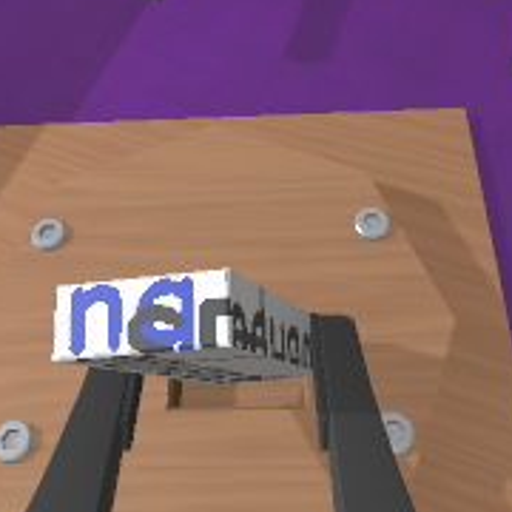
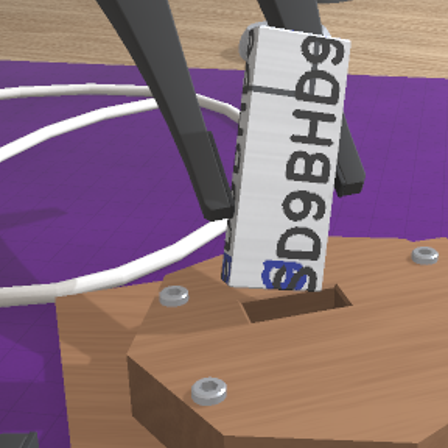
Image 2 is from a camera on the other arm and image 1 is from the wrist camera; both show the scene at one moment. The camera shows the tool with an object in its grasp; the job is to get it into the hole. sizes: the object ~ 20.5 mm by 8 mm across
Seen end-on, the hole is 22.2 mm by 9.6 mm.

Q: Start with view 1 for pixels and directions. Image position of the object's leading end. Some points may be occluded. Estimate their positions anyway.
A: (270, 354)
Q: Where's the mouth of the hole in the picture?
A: (237, 376)
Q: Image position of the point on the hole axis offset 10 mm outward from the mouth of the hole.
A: (232, 354)
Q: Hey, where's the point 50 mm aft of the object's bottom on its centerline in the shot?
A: (155, 319)
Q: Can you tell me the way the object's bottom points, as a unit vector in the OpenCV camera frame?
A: [0.27, 0.39, 0.88]
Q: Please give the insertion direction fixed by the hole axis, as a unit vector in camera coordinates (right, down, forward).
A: [0.06, 0.64, 0.76]
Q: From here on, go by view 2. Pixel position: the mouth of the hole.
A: (294, 302)
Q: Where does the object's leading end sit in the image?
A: (270, 286)
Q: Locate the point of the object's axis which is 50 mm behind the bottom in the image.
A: (297, 56)
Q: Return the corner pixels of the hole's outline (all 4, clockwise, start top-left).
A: (240, 300), (334, 284), (348, 304), (251, 321)
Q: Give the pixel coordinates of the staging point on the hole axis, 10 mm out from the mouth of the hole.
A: (294, 262)
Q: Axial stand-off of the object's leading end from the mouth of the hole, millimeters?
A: 5.8 mm
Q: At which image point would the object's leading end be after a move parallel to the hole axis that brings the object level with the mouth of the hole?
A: (271, 309)
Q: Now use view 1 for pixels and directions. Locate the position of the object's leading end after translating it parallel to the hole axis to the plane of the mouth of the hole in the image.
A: (272, 366)
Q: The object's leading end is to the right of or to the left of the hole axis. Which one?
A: Right
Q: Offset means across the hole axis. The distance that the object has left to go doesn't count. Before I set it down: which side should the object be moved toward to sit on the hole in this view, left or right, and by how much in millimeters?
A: Left, 6.0 millimeters
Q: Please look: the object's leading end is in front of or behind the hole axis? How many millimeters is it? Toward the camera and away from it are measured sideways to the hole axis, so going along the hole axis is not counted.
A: Behind, 0.4 mm
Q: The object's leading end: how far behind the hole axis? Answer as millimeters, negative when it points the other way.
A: 0.4
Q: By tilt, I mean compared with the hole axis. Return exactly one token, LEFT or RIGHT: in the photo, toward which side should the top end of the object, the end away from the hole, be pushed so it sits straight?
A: RIGHT
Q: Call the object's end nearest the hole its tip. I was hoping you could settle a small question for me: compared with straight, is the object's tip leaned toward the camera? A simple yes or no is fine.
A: No
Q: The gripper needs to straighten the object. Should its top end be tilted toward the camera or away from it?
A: away
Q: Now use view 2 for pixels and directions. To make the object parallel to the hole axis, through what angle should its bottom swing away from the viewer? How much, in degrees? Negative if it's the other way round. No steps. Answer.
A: 19
